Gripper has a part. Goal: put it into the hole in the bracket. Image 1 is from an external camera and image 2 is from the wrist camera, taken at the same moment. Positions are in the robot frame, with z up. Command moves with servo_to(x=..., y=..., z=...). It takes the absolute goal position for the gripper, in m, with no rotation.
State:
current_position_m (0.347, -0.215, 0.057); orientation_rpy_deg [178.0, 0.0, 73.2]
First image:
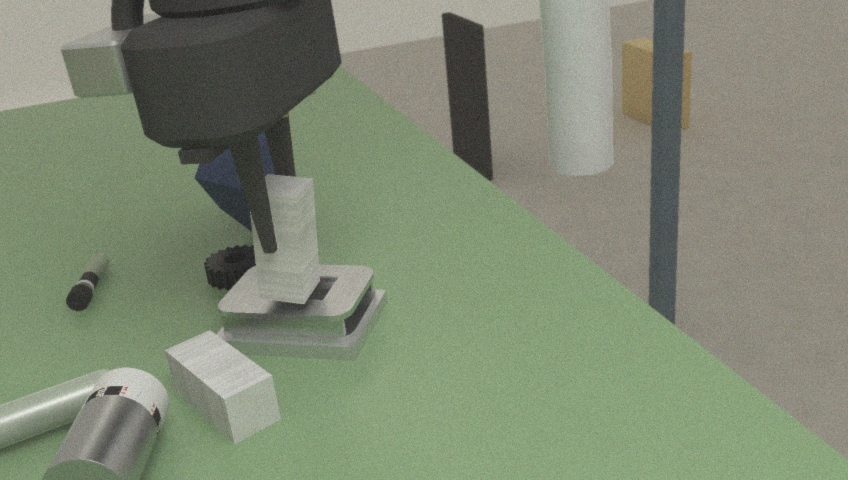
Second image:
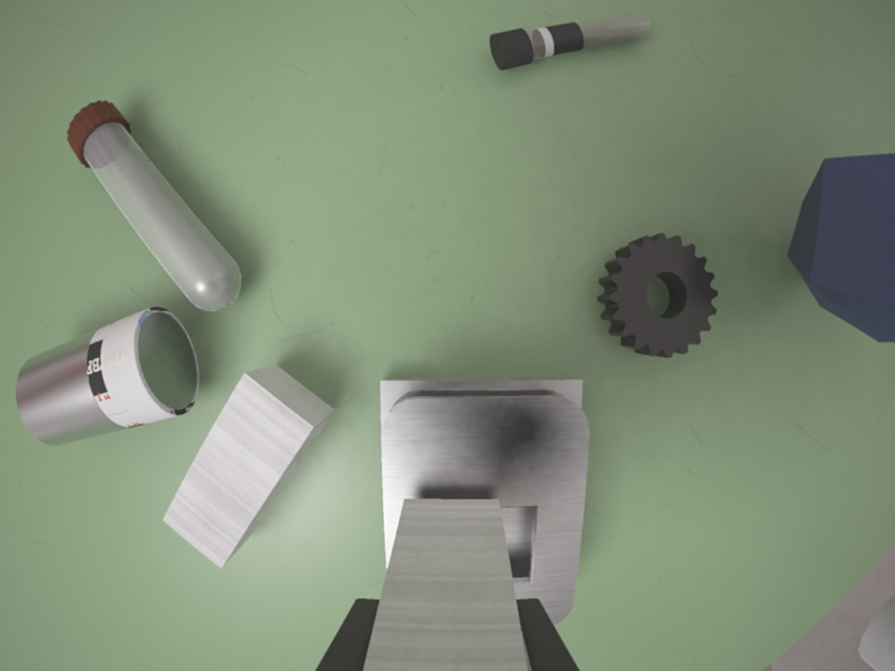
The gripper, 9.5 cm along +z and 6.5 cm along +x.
servo_to(x=0.412, y=-0.215, z=0.152)
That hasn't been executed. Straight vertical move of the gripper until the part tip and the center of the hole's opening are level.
servo_to(x=0.347, y=-0.215, z=0.053)
